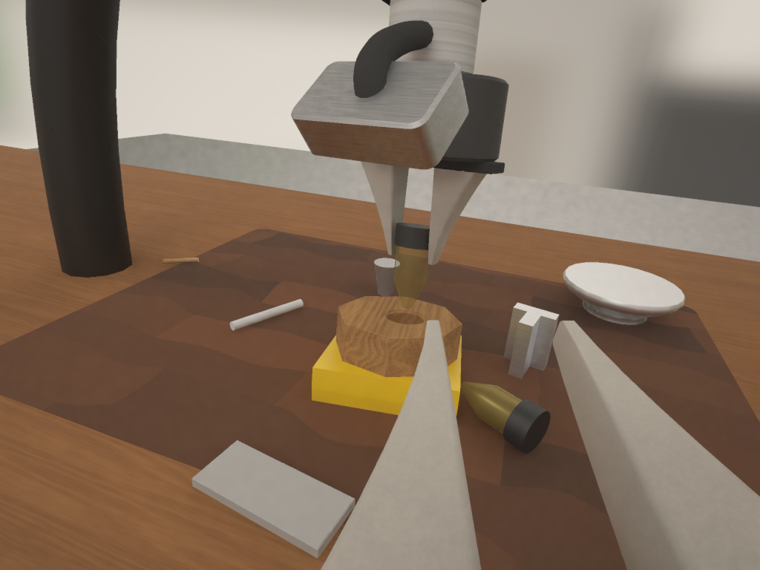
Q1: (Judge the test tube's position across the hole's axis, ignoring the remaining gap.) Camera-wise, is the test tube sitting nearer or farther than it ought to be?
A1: nearer
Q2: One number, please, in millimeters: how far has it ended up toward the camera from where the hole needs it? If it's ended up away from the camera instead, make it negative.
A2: +7.7 mm
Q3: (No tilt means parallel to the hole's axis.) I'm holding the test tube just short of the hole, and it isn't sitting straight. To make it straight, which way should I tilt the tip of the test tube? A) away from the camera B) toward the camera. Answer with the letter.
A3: A
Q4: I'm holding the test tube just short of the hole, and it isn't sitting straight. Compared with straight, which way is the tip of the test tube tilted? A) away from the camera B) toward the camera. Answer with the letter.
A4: B
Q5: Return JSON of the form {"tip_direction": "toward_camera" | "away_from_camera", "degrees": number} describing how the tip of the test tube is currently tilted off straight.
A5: {"tip_direction": "toward_camera", "degrees": 3.3}
